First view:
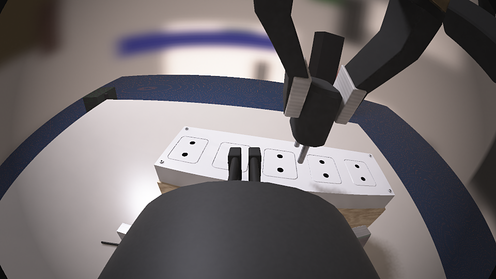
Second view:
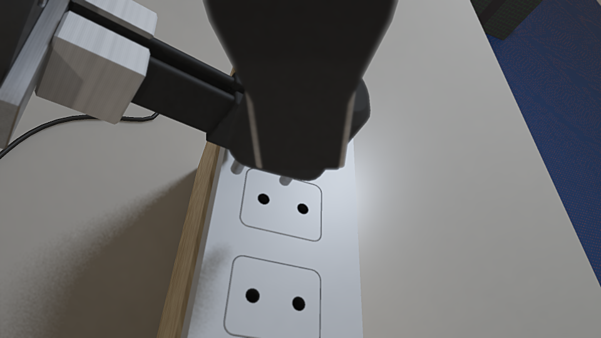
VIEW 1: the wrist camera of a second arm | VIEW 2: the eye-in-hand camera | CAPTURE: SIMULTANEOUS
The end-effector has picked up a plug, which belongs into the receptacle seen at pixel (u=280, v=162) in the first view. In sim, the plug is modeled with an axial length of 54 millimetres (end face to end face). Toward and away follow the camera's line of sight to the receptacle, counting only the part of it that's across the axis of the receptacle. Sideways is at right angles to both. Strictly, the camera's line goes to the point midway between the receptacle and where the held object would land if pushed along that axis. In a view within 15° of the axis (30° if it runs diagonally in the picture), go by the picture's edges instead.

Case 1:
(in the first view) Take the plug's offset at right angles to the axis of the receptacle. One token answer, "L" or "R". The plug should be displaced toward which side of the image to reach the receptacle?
L
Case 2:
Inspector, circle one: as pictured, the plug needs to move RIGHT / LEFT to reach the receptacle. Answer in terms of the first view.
Left
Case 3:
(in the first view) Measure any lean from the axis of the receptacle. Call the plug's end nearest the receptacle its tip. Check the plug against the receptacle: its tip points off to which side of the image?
Left
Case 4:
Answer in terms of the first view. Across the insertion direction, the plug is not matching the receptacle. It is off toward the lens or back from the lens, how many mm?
Toward the lens, 16.4 mm.
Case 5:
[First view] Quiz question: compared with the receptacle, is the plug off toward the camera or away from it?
Toward it
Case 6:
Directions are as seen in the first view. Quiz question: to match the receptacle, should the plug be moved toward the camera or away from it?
Away from it
